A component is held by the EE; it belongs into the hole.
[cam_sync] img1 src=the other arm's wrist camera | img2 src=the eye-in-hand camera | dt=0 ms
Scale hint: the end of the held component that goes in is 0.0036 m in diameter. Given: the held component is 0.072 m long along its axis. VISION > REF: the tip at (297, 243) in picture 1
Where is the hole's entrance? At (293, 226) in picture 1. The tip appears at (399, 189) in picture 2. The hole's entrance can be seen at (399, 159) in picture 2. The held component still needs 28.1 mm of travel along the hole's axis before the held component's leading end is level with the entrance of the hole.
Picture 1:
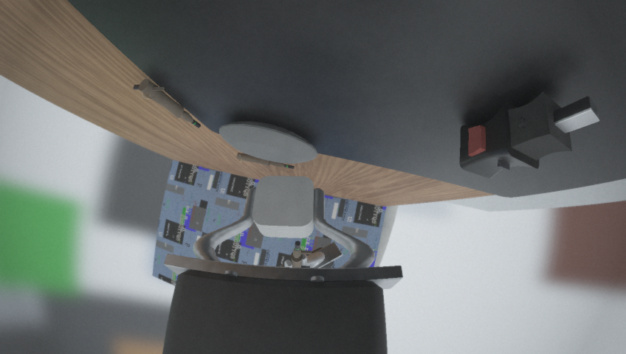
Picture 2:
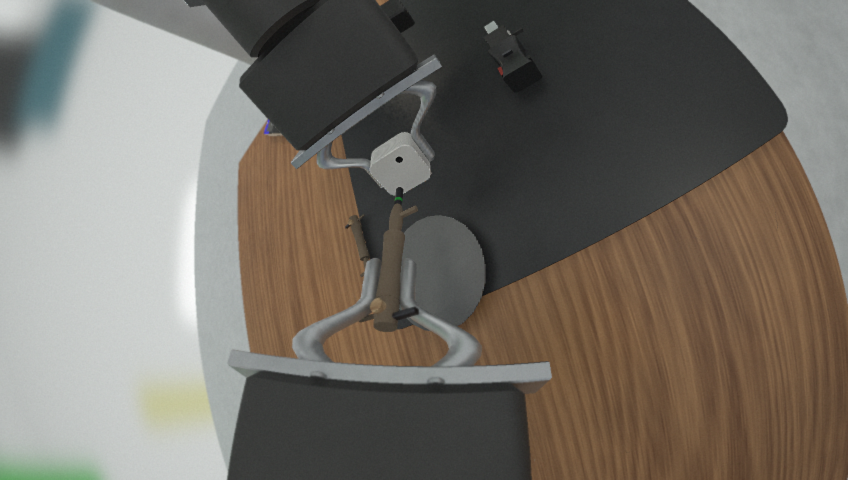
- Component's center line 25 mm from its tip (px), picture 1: (296, 254)
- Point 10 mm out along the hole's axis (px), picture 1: (295, 233)
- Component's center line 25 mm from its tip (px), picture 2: (395, 227)
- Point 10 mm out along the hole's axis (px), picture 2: (399, 169)
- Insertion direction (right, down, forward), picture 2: [-0.07, -0.72, 0.70]
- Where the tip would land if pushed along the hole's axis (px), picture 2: (399, 159)
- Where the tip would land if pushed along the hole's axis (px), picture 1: (294, 226)
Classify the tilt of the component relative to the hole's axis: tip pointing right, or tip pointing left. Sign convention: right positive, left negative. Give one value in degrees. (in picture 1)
+6
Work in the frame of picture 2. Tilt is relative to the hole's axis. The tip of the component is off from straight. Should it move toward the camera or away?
away
